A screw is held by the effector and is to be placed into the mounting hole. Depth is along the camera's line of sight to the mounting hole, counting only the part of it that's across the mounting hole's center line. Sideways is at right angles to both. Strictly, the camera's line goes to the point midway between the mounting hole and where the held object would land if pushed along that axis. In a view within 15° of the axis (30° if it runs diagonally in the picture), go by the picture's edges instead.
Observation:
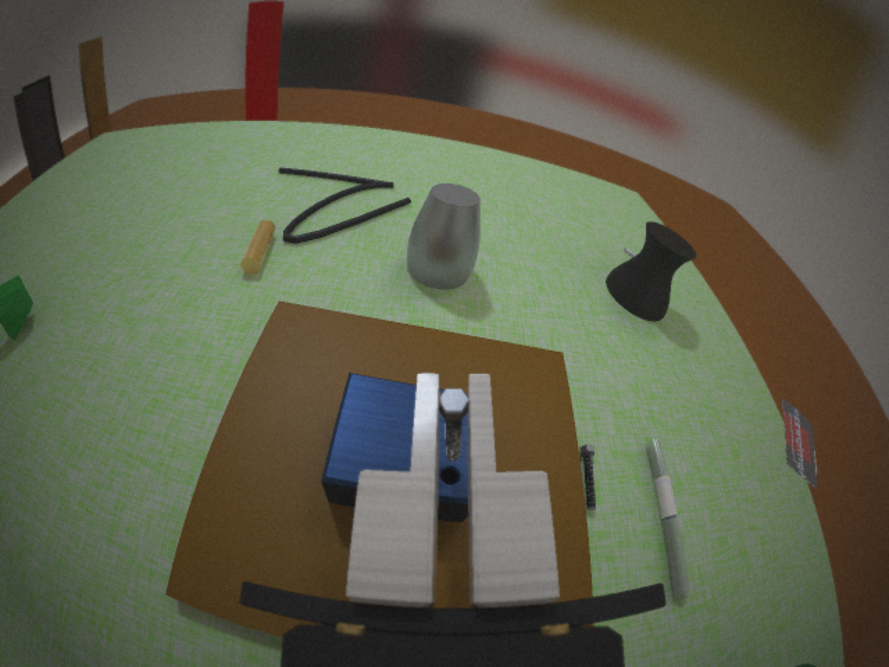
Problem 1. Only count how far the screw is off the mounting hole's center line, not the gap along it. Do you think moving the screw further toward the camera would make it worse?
No

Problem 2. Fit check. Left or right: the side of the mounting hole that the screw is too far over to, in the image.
Left

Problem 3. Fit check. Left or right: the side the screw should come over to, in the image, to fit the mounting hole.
Right

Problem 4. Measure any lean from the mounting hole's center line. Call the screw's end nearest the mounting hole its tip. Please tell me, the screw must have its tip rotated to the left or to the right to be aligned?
To the left.

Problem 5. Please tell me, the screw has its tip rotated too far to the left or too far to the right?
Too far to the right.

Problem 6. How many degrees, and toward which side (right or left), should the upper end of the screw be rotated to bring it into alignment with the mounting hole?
10.6° to the right
